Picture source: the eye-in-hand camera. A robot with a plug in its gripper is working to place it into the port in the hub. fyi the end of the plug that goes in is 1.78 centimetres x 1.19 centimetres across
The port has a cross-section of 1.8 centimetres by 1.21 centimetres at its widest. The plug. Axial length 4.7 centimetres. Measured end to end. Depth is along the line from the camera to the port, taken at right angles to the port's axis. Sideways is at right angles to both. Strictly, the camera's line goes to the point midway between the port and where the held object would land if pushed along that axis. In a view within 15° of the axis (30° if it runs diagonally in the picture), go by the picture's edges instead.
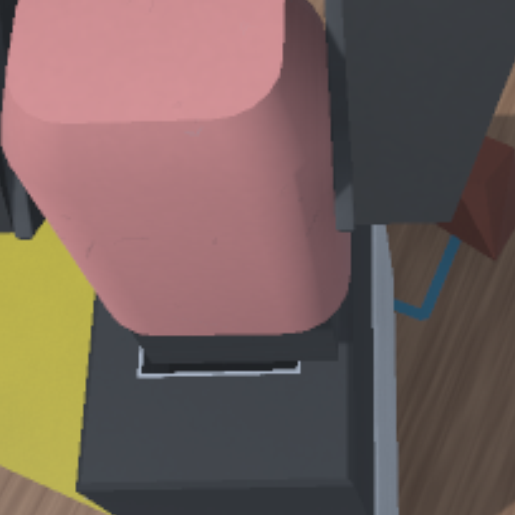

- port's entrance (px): (221,321)
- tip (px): (247,303)
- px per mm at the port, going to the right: 8.7
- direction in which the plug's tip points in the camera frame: [0.06, 0.46, 0.88]
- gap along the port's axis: 22 mm
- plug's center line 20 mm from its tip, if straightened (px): (208,223)
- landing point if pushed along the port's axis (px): (279,367)
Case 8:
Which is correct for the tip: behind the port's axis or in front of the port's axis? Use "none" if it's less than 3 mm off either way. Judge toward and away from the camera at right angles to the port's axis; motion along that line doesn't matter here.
in front
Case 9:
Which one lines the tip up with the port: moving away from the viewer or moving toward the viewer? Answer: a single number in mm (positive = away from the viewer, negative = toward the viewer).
8
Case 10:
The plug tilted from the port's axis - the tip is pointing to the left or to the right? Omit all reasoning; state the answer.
left
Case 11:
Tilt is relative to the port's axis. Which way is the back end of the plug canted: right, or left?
It's canted right.
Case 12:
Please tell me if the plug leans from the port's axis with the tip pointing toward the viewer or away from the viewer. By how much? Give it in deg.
0 degrees
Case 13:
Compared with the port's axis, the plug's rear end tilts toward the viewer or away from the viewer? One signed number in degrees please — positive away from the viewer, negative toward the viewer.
0
